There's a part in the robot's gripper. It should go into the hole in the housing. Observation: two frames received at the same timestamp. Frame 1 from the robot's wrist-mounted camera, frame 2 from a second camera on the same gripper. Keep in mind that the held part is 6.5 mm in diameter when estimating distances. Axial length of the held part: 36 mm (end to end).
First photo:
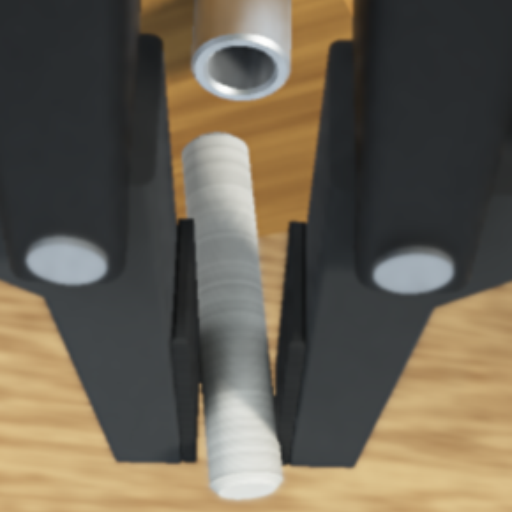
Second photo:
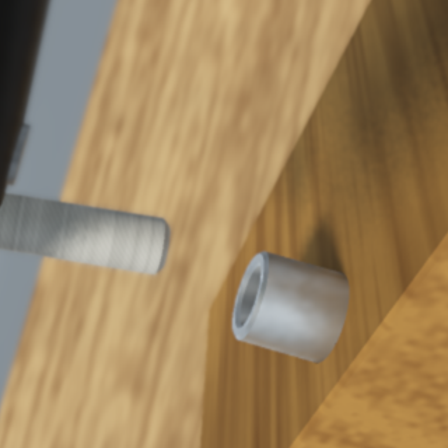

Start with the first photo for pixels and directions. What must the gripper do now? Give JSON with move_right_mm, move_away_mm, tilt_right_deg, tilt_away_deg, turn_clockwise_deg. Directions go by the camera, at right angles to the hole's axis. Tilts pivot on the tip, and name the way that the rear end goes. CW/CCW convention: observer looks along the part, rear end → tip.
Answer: {"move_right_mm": 2.4, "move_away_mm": 0.7, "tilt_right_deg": -6, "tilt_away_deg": -2, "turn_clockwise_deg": 0}
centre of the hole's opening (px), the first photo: (240, 71)
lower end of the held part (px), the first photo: (214, 146)
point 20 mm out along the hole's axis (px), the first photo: (236, 239)
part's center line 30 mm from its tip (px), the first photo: (241, 432)
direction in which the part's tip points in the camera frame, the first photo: [-0.09, -0.94, 0.34]
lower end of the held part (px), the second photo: (165, 247)
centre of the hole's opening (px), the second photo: (247, 294)
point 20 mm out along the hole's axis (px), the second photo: (72, 244)
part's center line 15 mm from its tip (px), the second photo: (32, 225)
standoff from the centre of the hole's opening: 10.0 mm
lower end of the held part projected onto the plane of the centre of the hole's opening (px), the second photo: (253, 272)
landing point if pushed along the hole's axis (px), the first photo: (217, 65)
